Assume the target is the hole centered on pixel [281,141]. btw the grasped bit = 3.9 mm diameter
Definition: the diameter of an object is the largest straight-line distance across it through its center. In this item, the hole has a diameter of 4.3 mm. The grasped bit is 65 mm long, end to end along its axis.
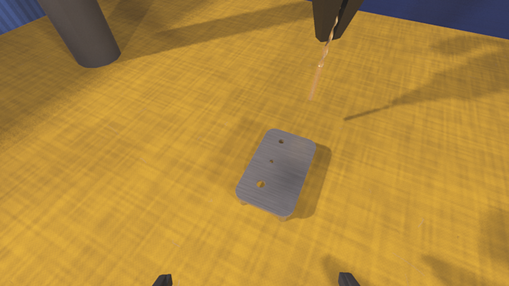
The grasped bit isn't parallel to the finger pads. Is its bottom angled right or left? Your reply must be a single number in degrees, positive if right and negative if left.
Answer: -3
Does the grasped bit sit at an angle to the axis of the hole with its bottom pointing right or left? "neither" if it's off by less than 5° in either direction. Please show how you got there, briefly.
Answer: Bottom at (310, 99)
30 mm back along its center line: (321, 64)
If it were straight, that would be at (318, 64)
The difference has a component of 2.3 px right
At about 1.55 px/mm, that's 2.3 / 1.55 = 1.5 mm
Its top leans asin(1.5 / 30) = 3° that way, so its bottom points left
Answer: neither
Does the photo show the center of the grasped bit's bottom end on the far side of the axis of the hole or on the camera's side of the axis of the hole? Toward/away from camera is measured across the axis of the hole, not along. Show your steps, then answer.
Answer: Bottom at (310, 99), hole at (281, 141)
Gap along the axis ≈ 21.2 mm
Pushed straight in, it lands at (305, 118)
Its miss has a component of 26.4 px away from the camera
Scale that way ≈ 0.93 px/mm
Offset = 26.4 / 0.93 = 28.4 mm
Answer: Far side
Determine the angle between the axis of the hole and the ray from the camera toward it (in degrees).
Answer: 39
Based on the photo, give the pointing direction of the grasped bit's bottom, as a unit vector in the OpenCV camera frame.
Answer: [-0.06, 0.63, 0.77]
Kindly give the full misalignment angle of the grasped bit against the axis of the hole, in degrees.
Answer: 3
